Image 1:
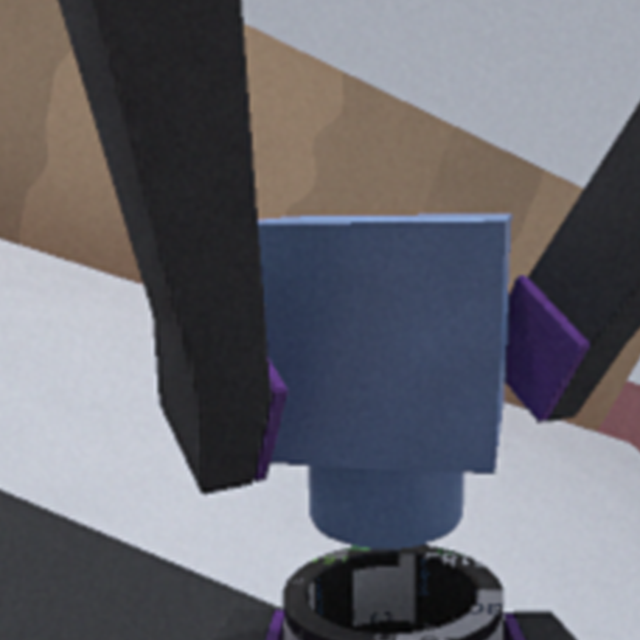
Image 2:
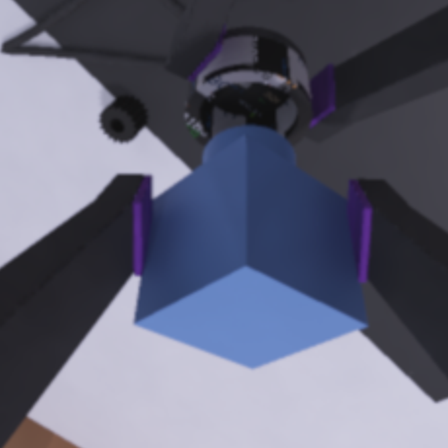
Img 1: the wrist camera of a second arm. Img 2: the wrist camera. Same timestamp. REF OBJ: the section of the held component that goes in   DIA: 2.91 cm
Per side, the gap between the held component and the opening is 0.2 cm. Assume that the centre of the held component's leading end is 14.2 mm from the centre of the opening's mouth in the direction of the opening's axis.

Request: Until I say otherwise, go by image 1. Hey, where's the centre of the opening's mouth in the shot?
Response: (392,588)

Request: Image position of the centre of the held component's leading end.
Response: (386,517)

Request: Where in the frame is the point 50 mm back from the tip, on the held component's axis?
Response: (383,241)

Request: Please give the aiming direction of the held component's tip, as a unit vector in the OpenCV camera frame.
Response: [0.01, 0.93, 0.36]

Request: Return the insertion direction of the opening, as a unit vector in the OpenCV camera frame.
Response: [0.01, 0.93, 0.36]

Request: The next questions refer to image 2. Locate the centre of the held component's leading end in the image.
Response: (248,155)

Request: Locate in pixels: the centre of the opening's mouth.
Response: (248,118)

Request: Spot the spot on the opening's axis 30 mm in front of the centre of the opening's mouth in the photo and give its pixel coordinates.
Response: (249,192)

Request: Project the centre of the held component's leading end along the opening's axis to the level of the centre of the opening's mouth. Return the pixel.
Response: (248,122)

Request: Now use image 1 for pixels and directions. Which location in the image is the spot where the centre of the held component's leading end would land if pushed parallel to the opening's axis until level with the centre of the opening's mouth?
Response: (387,584)

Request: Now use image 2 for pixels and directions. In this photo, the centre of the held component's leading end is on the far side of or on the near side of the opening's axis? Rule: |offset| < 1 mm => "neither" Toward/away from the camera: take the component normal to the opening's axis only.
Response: Far side

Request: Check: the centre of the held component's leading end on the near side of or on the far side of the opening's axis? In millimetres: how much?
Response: Far side, 1.9 mm

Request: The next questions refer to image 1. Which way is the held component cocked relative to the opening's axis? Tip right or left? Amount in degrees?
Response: 0°
